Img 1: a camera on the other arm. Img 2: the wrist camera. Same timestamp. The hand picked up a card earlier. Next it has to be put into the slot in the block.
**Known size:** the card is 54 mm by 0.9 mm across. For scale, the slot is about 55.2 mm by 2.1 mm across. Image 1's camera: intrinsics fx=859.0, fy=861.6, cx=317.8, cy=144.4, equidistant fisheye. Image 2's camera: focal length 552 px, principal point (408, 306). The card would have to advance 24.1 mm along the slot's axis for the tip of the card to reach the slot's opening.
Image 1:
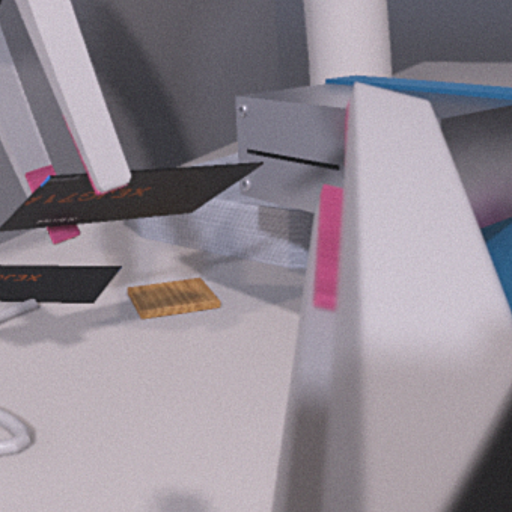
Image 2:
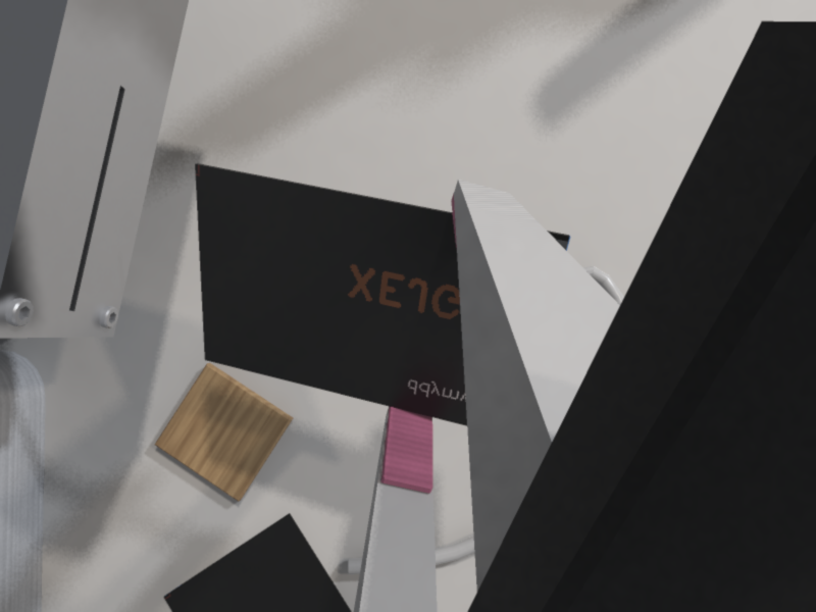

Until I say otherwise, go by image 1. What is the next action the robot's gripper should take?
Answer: Swing the card's rear end 6.1 degrees down in the image, pivoting on its tip. Turn it 29.6 degrees clockwise, as seen from its rear end. Move the card 6.1 mm up in the image and 13.8 mm toward the camera. Then guide it straight in.

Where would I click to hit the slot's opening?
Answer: (290, 159)

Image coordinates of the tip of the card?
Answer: (225, 189)

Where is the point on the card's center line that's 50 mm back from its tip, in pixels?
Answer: (113, 198)

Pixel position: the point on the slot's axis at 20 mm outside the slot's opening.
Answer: (251, 167)

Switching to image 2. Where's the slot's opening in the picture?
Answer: (97, 198)

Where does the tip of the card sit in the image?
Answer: (200, 269)

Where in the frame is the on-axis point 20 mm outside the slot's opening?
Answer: (177, 213)

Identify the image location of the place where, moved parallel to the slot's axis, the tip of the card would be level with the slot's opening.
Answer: (109, 251)

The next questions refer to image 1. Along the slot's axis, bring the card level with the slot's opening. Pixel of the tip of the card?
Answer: (272, 178)

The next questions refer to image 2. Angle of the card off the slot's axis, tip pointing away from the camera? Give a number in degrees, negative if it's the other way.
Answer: 6.0

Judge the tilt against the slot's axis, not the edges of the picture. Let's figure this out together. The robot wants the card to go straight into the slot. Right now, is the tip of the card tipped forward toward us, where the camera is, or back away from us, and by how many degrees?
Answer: Back away from us, 6.0 degrees.
